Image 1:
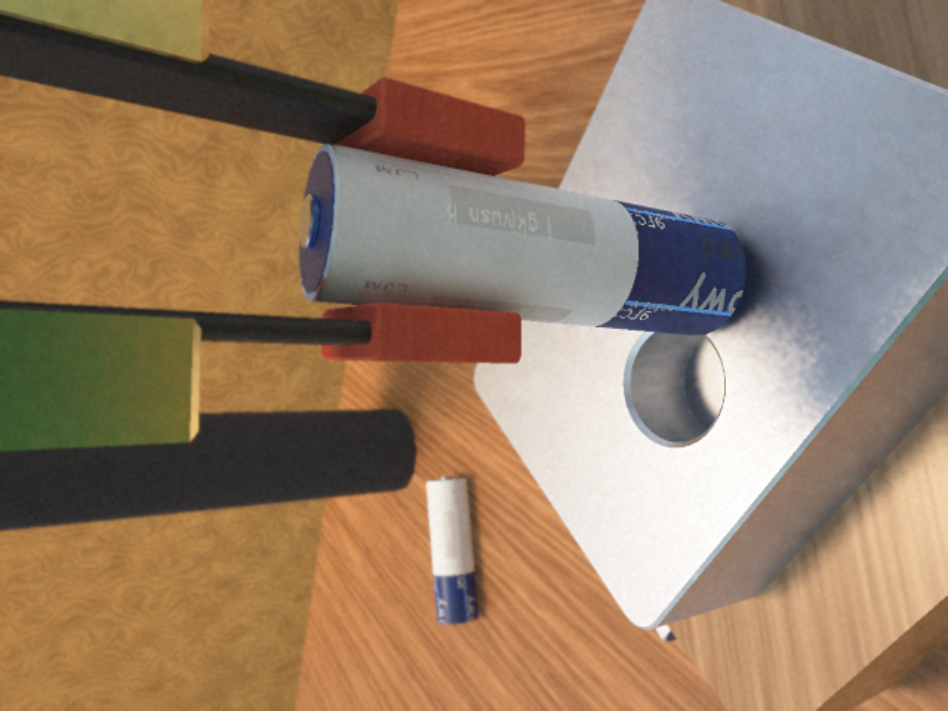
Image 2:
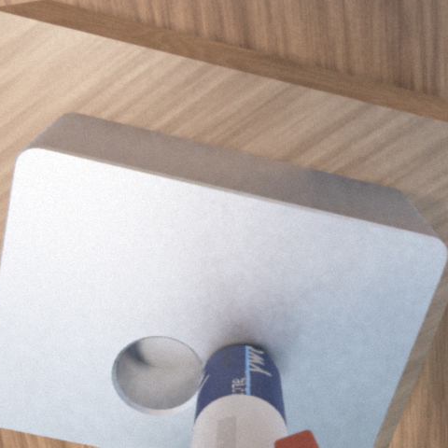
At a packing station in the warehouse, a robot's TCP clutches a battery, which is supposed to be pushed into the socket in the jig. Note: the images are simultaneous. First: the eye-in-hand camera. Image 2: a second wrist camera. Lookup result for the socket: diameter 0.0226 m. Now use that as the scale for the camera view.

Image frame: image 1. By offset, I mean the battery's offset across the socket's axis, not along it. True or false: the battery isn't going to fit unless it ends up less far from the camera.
False
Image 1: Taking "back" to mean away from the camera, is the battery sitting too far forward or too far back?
too far forward
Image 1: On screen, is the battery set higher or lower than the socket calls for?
higher
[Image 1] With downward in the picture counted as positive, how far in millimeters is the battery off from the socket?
-20.0 mm
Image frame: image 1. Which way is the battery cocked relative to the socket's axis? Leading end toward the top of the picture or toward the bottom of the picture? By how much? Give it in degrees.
1 degree down
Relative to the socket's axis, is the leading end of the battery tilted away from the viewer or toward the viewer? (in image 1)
toward
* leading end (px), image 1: (701,278)
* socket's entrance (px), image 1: (670,383)
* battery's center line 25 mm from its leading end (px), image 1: (588,262)
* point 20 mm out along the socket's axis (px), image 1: (595,384)
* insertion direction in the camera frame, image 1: [0.82, 0.03, 0.57]
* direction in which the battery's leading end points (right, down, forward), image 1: [0.89, 0.06, 0.45]
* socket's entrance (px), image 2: (158,376)
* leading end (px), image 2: (240,382)
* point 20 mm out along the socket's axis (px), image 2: (149,432)
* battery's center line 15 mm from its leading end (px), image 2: (240,416)
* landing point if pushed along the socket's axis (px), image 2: (239,376)
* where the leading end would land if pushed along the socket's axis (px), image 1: (709,279)
